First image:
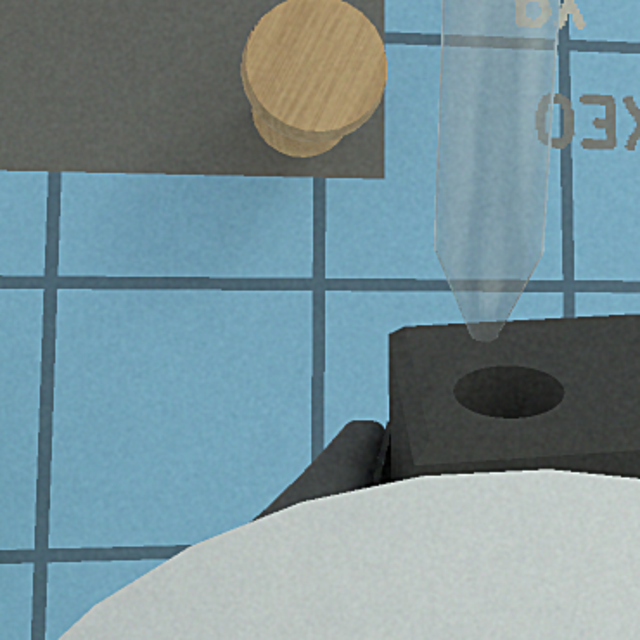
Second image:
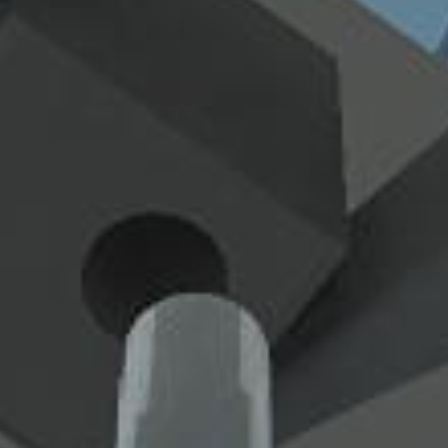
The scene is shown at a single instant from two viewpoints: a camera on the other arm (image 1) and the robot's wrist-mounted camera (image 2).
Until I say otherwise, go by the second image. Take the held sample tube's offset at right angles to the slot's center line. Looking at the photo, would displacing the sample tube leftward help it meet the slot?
Yes
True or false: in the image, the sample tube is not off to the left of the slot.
True
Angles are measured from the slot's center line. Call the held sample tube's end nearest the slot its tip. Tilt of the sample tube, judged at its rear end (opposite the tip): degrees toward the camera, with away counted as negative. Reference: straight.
3°
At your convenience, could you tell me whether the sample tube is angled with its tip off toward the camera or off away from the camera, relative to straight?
Away
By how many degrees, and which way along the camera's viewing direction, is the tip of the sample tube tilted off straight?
3° away from the camera
